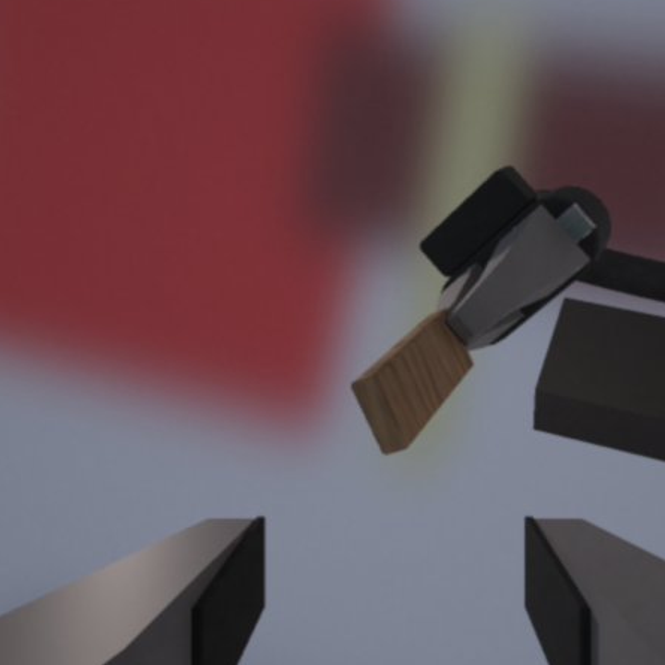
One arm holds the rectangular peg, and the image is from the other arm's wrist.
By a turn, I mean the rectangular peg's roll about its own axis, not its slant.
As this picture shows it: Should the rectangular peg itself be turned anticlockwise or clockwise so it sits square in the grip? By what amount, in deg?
18 degrees anticlockwise

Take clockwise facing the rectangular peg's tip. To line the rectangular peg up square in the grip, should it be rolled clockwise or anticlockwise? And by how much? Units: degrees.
18 degrees anticlockwise

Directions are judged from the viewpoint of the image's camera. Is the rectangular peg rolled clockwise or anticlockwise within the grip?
clockwise

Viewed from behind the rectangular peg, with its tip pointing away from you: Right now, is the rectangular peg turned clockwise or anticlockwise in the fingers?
anticlockwise
